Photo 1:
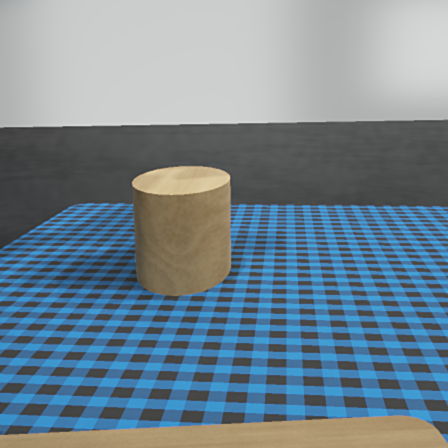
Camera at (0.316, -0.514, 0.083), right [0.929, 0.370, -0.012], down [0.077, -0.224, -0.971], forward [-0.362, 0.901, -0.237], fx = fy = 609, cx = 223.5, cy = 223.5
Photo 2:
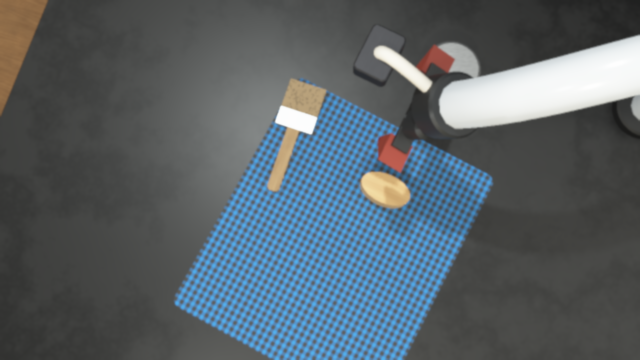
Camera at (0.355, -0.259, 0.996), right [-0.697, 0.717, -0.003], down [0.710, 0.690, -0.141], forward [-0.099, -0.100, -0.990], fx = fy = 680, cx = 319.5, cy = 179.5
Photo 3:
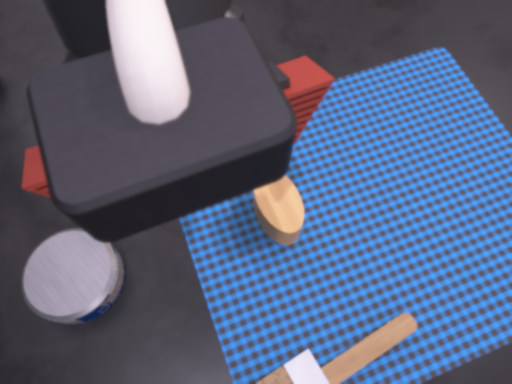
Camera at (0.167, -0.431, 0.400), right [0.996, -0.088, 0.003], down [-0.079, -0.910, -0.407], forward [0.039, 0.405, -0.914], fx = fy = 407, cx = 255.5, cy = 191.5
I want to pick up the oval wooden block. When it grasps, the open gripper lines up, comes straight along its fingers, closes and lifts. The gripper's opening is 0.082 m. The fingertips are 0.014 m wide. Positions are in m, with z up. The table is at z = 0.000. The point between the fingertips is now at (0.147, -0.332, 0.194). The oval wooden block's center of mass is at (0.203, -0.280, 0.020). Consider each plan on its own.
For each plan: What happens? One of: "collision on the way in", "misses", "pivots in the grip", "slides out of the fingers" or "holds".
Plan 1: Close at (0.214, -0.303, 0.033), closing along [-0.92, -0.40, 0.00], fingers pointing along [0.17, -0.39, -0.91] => holds
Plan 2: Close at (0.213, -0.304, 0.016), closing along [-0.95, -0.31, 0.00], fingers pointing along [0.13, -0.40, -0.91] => holds
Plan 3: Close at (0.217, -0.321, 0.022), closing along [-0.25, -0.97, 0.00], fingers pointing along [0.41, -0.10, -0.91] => collision on the way in
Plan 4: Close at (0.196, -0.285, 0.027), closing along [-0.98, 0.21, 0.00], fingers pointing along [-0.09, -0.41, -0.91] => holds
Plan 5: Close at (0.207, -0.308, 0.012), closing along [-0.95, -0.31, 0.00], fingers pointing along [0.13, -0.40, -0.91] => holds
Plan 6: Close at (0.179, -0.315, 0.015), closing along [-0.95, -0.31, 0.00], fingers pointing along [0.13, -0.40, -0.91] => collision on the way in
